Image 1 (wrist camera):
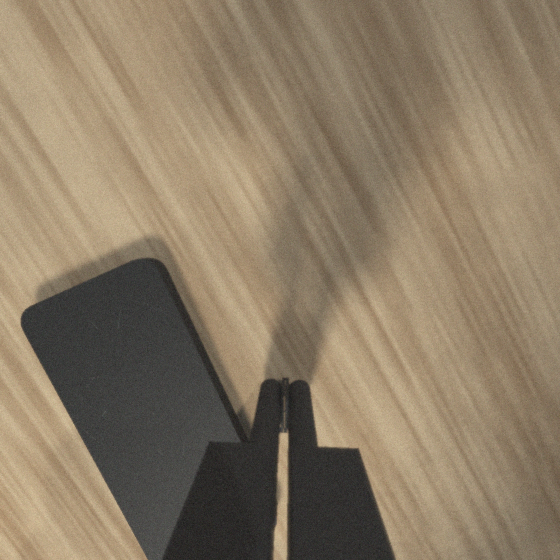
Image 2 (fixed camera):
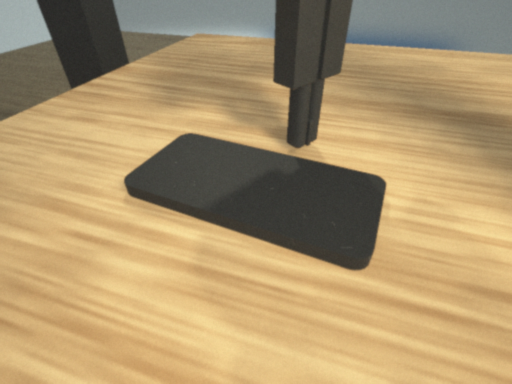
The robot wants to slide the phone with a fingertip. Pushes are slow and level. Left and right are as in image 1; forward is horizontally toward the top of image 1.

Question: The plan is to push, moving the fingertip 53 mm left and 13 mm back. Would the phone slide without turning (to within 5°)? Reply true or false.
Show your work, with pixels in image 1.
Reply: The push goes from (285, 391) to (174, 415).
In image 1, it goes mostly left.
The center of mass is at (157, 419).
The push's line passes through the center of mass.
Pushing left, through the center of mass, slides it with almost no turn.
Answer: true
